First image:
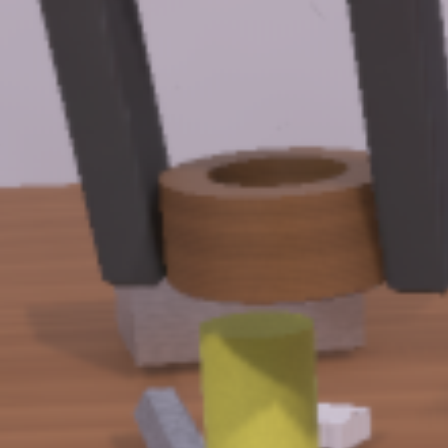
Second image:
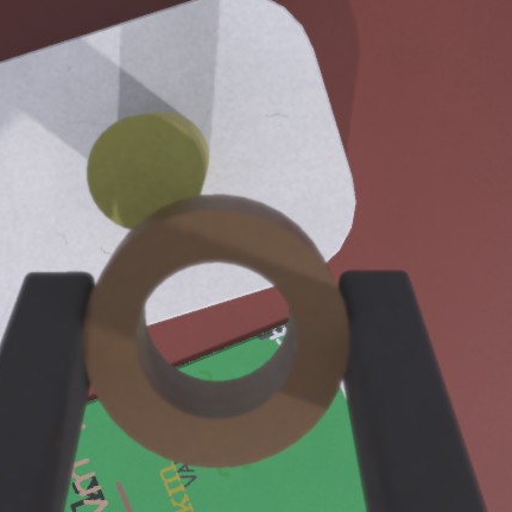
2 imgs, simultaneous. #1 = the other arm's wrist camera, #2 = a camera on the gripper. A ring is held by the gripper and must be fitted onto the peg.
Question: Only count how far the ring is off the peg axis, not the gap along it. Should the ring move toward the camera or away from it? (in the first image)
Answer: away

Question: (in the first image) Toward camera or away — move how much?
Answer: 16.2 mm away from the camera.

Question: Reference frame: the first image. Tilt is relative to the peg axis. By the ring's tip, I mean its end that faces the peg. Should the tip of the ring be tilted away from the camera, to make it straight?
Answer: No

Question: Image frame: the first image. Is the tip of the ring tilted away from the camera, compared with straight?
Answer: Yes

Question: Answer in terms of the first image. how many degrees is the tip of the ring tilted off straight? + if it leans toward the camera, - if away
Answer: -2°

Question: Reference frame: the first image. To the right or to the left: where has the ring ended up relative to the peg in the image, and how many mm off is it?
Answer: To the right, 3.3 mm
